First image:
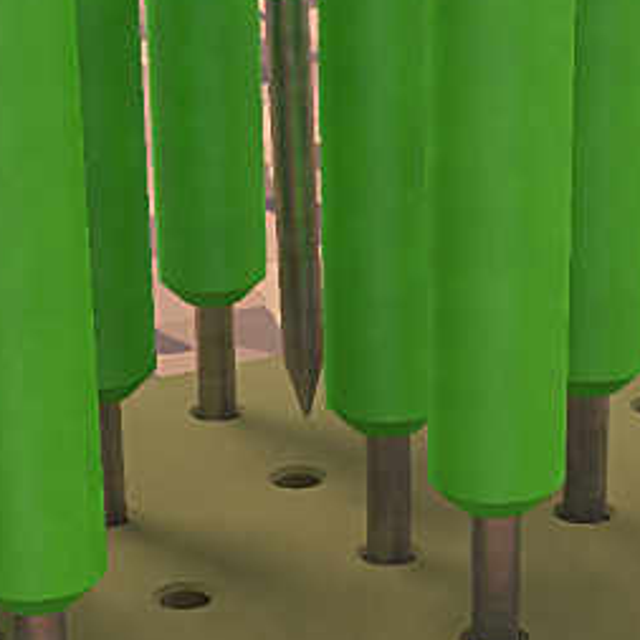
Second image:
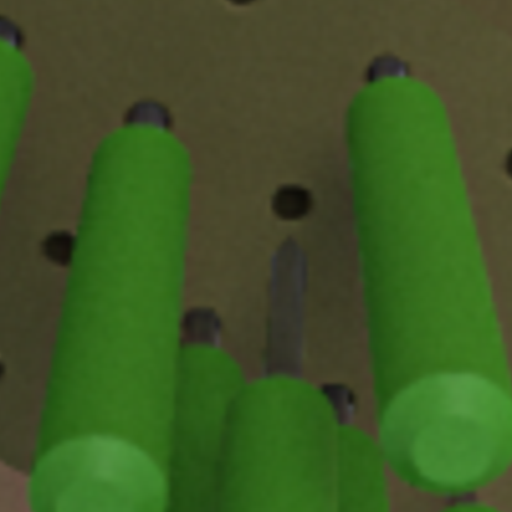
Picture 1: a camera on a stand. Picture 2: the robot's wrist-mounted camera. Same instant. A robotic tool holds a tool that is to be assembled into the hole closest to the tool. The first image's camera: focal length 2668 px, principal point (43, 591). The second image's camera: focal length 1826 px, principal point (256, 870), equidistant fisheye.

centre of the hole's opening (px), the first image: (297, 477)
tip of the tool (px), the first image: (306, 415)
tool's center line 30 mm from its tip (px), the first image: (288, 45)
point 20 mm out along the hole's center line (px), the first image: (291, 239)
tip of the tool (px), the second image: (290, 238)
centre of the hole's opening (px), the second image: (290, 205)
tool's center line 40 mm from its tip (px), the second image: (278, 449)
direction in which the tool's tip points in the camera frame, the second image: [0.04, -0.70, 0.71]
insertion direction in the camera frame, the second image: [0.00, -0.70, 0.71]
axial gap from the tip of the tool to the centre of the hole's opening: 5.6 mm
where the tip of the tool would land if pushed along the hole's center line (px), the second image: (289, 215)
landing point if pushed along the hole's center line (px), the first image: (308, 479)
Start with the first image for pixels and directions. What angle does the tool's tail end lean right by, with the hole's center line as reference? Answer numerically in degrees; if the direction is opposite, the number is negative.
-1
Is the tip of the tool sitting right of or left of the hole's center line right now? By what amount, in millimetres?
right, 0.8 mm
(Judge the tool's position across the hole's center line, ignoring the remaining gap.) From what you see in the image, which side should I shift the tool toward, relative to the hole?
The left
